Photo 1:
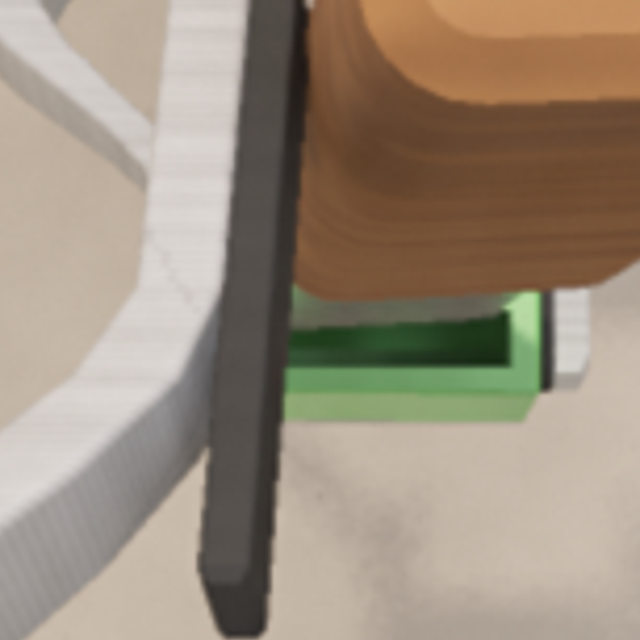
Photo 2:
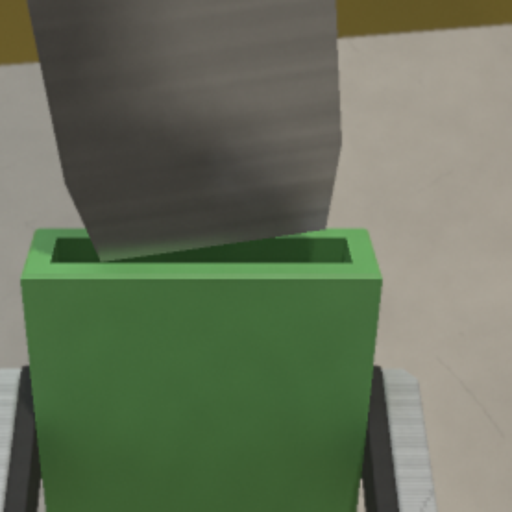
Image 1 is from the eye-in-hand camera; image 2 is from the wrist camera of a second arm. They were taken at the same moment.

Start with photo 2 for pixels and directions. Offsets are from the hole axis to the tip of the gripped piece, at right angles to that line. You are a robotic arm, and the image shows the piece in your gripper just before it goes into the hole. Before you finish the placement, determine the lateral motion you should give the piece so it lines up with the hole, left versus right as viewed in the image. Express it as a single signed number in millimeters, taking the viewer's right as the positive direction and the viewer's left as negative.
-1.1 mm
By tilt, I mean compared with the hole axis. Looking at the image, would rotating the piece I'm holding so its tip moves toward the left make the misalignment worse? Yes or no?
No
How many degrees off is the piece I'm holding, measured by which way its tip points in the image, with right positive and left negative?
7°
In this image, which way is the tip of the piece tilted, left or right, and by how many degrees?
Right, 7 degrees
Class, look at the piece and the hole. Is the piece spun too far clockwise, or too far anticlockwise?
anticlockwise
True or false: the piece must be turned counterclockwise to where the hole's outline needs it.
False
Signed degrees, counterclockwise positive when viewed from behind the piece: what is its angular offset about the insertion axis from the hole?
+4
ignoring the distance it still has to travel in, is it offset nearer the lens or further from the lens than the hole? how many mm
nearer the lens, 1.6 mm
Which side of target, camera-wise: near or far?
Near.
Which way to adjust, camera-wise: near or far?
Far.
